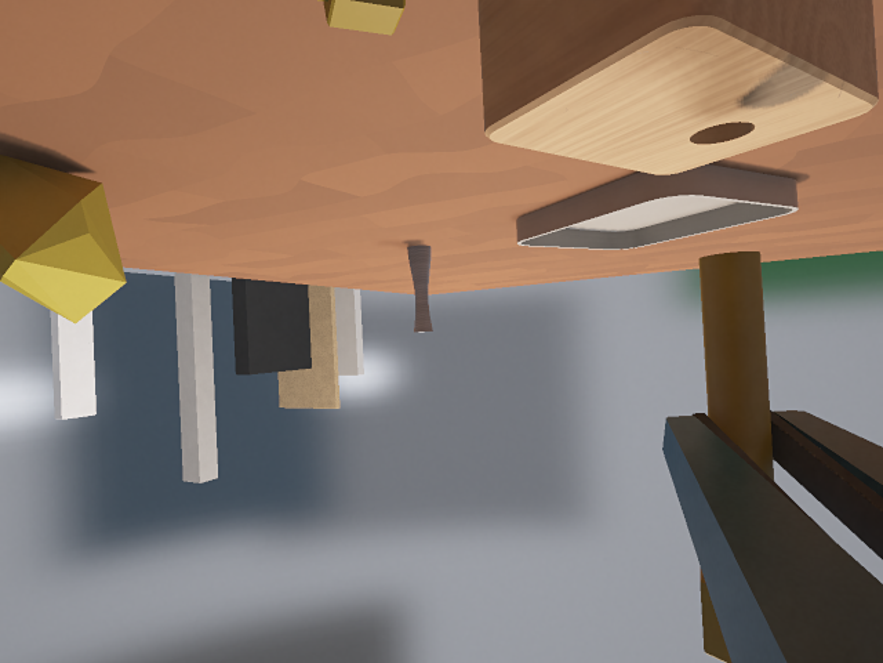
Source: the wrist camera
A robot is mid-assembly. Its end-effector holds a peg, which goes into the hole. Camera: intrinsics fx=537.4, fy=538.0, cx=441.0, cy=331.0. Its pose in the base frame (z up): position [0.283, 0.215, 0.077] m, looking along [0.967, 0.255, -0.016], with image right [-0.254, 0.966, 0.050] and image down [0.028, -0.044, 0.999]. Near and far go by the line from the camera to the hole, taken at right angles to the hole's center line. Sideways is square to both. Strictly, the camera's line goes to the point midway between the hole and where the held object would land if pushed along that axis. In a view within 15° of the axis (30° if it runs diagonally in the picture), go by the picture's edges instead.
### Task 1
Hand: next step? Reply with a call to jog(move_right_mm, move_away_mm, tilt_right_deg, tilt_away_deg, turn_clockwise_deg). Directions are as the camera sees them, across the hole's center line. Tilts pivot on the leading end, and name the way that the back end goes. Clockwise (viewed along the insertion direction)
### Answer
jog(0.0, 0.1, 0, 0, 0)

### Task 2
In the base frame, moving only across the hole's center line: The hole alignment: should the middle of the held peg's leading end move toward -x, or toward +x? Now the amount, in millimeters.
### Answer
0 mm

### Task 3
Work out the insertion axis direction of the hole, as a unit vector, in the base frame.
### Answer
[0.00, 0.00, -1.00]

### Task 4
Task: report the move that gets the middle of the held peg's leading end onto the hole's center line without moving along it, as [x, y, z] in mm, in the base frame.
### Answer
[0.1, 0.0, 0.0]
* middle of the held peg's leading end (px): (728, 255)
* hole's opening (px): (721, 133)
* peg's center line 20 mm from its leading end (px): (735, 366)
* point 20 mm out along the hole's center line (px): (727, 244)
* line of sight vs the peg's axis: 83.5 degrees
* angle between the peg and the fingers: 69.2 degrees
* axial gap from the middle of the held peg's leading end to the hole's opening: 22 mm
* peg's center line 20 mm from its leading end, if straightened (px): (735, 366)
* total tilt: 0.1 degrees
